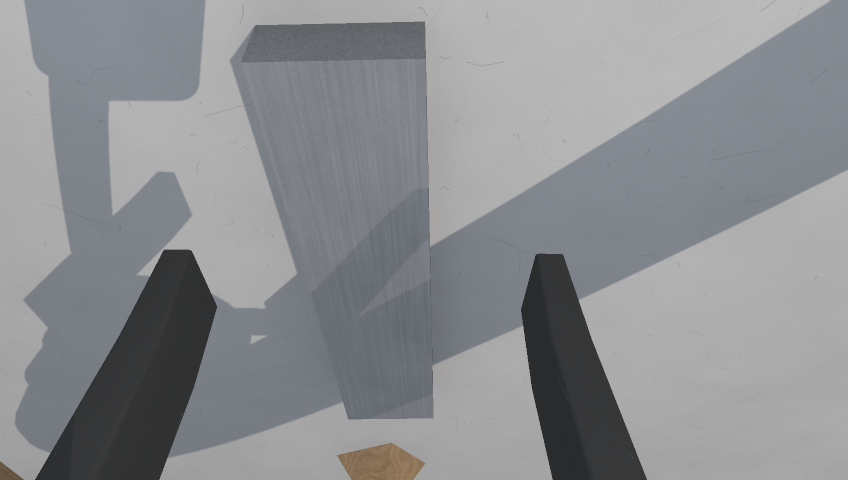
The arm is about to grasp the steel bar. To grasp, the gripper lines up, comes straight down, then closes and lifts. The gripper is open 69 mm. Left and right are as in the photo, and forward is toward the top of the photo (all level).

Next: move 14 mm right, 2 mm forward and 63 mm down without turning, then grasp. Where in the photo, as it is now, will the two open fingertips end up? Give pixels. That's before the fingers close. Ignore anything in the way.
(309, 98) and (550, 102)

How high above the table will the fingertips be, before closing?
5 mm

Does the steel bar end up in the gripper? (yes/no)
no
